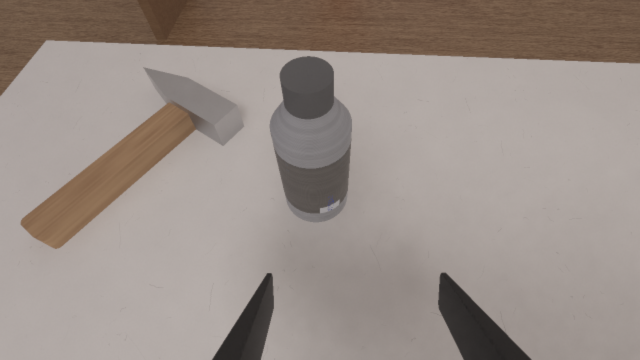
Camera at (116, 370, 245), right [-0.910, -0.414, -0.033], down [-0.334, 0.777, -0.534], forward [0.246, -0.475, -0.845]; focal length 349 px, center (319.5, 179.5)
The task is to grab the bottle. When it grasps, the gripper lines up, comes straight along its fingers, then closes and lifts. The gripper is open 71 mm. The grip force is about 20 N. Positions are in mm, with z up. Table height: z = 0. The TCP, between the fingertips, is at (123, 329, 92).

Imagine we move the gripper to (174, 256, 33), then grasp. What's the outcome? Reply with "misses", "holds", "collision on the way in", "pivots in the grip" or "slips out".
holds
